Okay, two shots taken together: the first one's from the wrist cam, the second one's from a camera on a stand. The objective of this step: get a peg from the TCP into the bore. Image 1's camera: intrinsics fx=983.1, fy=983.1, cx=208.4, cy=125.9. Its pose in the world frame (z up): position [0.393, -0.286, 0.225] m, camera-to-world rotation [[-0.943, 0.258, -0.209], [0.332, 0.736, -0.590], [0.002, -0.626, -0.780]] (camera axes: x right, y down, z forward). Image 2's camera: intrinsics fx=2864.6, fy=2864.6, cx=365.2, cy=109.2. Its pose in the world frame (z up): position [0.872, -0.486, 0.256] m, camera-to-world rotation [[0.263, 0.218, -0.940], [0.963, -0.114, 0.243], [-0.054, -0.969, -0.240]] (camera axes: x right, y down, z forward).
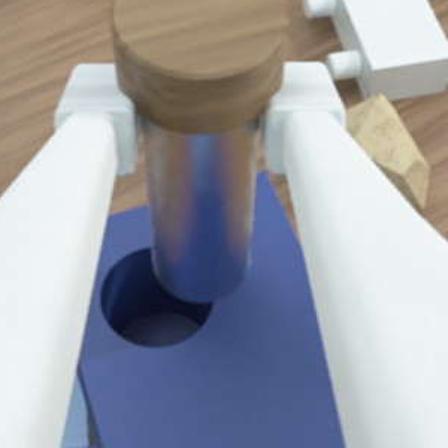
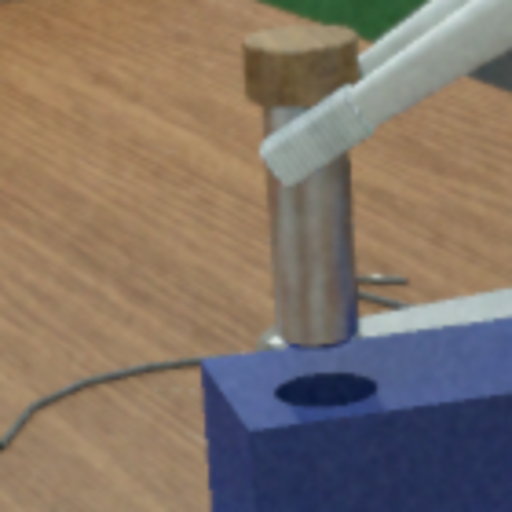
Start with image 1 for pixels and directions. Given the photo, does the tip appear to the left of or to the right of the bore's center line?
right
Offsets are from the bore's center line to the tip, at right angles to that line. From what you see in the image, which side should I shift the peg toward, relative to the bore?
The left
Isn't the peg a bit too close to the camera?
No
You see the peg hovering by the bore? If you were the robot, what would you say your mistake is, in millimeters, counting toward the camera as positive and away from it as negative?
-1.3 mm
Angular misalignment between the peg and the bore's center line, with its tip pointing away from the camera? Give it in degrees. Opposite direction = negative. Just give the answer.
0
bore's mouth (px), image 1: [157, 295]
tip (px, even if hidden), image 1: [201, 263]
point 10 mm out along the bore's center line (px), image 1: [154, 265]
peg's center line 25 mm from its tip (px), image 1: [200, 175]
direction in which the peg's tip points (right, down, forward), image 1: [0.00, 0.63, 0.78]
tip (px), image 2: [318, 338]
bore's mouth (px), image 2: [326, 389]
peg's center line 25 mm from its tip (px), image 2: [310, 213]
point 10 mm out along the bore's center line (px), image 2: [322, 339]
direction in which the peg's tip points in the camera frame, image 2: [0.05, 0.97, 0.24]
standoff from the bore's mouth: 7.6 mm
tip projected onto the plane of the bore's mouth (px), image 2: [320, 376]
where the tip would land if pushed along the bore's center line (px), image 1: [201, 286]
